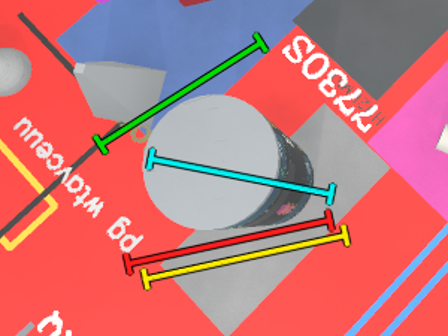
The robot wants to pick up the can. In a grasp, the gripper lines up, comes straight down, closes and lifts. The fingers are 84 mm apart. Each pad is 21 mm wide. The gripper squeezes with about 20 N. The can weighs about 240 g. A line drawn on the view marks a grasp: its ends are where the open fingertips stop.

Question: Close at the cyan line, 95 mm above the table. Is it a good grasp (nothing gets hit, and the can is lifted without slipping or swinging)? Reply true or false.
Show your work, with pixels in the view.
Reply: Open fingertips: (150, 158) and (331, 194)
Way in: clear.
The fingers overlap it by 39 mm from their tips.
Width at the pads: 52 mm
Once gripped, the pads press on it head-on.
Weight: about 240 g
Center of mass: (247, 172), 3 mm horizontally from the middle of where it's gripped
The pads can hold that.
Answer: true
